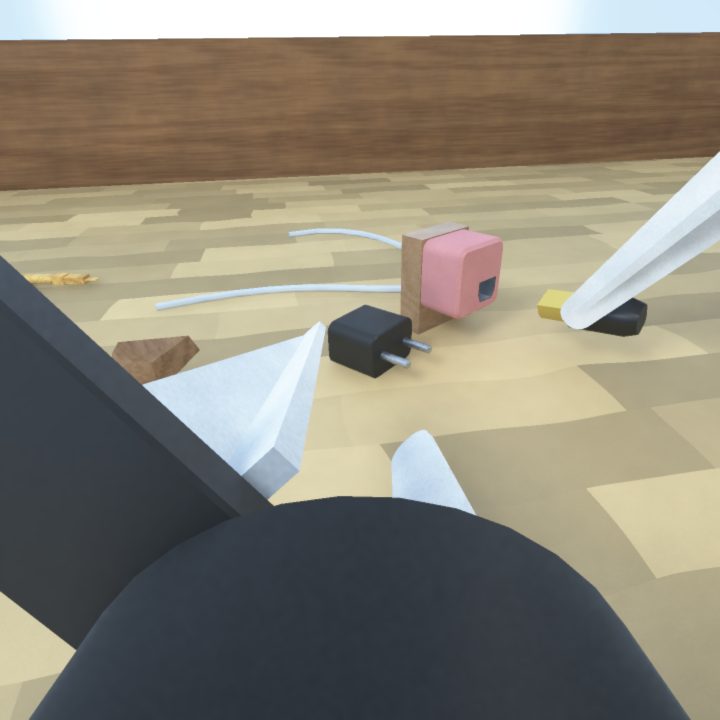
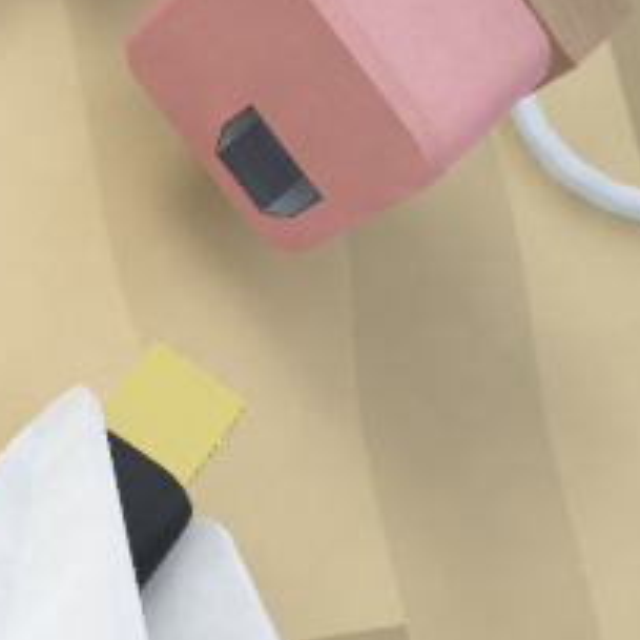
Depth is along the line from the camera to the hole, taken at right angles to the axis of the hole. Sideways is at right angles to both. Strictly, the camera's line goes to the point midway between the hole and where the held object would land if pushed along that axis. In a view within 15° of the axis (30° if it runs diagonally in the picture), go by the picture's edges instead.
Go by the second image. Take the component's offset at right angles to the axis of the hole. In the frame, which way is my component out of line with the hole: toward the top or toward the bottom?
bottom
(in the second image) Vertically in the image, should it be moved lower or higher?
Higher
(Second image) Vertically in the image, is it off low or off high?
Low
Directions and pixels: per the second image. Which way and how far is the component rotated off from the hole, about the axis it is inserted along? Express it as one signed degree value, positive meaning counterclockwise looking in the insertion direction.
+21°
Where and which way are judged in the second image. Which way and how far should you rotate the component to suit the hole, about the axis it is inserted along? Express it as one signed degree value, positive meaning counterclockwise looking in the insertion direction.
-21°
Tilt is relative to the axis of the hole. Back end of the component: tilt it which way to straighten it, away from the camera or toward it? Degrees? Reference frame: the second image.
Away from the camera, 6°
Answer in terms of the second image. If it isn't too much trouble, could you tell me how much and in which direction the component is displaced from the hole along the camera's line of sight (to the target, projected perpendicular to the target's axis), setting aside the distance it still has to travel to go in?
8.0 mm away from the camera
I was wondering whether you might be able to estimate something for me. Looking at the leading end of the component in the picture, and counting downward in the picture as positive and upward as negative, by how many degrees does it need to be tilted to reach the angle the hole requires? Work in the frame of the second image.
+7°
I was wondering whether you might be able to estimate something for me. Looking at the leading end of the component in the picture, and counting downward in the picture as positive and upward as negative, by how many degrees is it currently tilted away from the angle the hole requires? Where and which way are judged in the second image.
-7°
